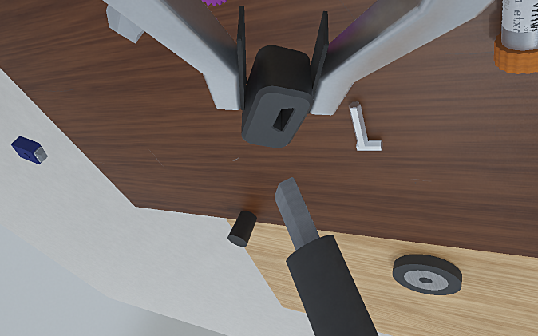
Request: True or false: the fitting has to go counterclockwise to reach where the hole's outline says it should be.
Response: False.

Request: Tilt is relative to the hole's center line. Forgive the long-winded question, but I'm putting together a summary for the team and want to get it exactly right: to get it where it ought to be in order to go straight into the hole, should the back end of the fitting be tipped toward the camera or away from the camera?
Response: Toward

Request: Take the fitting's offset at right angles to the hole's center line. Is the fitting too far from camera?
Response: No

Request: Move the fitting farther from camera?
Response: Yes

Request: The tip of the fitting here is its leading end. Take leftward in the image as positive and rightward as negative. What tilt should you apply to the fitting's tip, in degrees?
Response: -20°
